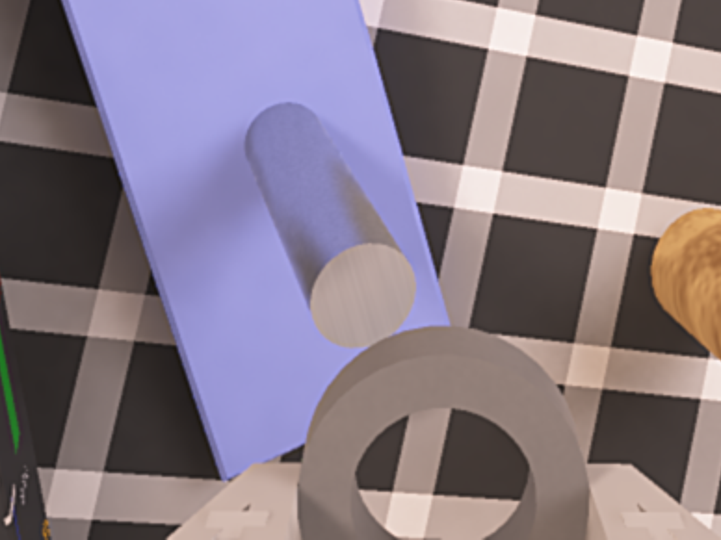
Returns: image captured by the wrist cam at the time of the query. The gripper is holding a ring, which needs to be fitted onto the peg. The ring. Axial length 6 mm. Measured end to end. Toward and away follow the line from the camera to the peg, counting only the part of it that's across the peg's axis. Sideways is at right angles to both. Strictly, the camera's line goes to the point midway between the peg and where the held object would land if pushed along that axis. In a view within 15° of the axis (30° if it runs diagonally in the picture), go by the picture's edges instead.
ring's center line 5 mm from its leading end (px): [443, 495]
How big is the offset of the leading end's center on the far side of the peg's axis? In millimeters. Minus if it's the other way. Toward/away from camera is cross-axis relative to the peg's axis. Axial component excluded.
-0.9
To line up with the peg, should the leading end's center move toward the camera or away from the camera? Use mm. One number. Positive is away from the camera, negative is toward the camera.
0.9
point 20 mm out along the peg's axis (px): [415, 395]
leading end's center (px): [442, 461]
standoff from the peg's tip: 30.9 mm
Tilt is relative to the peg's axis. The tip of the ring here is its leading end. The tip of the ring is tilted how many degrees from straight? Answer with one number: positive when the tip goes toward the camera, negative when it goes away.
-13°
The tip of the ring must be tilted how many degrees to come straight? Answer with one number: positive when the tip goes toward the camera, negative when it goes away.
+13°
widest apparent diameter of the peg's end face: 114 px
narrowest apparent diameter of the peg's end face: 95 px
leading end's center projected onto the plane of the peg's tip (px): [356, 292]
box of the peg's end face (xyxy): [310, 243, 415, 348]
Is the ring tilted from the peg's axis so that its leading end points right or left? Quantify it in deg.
right, 14°
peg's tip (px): [364, 296]
